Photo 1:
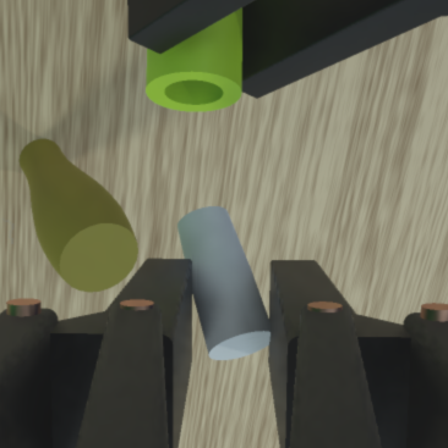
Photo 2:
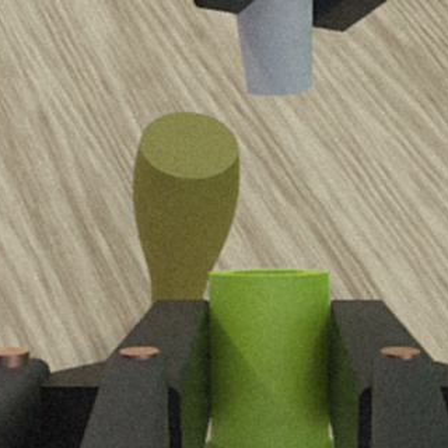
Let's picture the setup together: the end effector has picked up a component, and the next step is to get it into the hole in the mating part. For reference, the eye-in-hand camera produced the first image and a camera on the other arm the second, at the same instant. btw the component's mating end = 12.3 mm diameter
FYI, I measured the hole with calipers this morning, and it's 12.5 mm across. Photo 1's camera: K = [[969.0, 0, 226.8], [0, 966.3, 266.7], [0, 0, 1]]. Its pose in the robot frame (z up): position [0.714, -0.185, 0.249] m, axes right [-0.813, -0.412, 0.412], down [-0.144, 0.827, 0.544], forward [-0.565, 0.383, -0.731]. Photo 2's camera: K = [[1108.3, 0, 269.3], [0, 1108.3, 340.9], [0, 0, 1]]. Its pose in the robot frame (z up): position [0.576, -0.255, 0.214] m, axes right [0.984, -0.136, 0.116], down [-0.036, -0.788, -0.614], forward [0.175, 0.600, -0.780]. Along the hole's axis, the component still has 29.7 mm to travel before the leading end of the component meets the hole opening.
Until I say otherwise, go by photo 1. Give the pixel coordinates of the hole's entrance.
(193, 92)
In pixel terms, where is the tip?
(202, 219)
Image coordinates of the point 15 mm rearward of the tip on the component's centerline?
(223, 286)
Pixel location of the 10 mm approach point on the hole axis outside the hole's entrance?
(192, 136)
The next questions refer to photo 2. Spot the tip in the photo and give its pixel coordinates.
(279, 88)
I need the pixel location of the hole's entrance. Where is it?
(268, 272)
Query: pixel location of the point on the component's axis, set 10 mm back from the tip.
(274, 24)
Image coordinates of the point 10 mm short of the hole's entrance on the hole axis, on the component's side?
(268, 212)
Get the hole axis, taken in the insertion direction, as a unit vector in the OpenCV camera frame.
[0.01, 0.99, 0.12]
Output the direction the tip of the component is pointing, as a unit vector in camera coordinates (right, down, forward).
[0.09, 0.90, 0.43]
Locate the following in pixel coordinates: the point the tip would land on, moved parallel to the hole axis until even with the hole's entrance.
(281, 273)
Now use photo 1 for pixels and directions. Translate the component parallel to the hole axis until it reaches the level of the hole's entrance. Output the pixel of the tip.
(204, 82)
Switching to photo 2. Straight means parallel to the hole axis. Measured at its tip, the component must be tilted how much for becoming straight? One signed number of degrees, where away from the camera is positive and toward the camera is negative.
-19°
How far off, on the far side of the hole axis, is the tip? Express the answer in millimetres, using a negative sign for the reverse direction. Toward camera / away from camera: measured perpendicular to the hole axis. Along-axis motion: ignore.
-5.4
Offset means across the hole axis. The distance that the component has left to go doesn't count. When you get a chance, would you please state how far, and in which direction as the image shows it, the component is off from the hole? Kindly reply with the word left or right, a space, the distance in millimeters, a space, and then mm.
right 2.1 mm
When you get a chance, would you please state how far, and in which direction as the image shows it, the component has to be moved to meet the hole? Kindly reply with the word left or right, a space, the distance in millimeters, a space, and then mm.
left 2.1 mm
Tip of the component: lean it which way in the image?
Left
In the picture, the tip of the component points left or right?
right
